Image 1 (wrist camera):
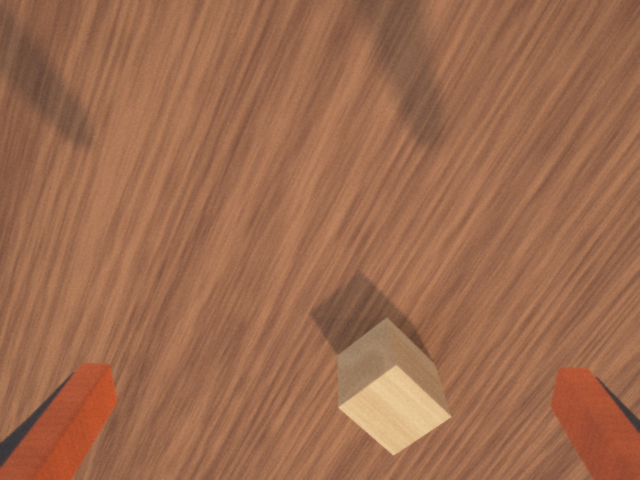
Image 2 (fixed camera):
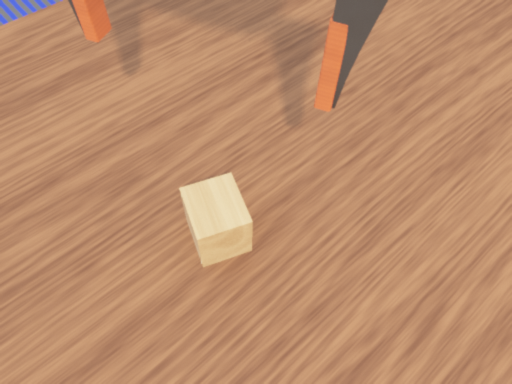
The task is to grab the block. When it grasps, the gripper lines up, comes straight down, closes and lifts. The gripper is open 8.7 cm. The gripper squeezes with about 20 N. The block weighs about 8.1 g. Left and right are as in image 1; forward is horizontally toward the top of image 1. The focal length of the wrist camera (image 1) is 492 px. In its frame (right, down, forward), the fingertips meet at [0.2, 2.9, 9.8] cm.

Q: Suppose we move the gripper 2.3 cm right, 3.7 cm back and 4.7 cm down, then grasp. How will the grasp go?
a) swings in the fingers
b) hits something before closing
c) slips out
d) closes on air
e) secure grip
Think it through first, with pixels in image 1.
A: Open fingertips: [265, 383] and [542, 385]
Their height above the table: 1.1 cm
Way in: clear.
The fingers overlap it by 1.4 cm from their tips.
Width at the pads: 3.2 cm
Once gripped, the pads press on it head-on.
Weight: about 8.1 g
Center of mass: [390, 383], 0.1 cm horizontally from the middle of where it's gripped
The pads can hold that.
Answer: e
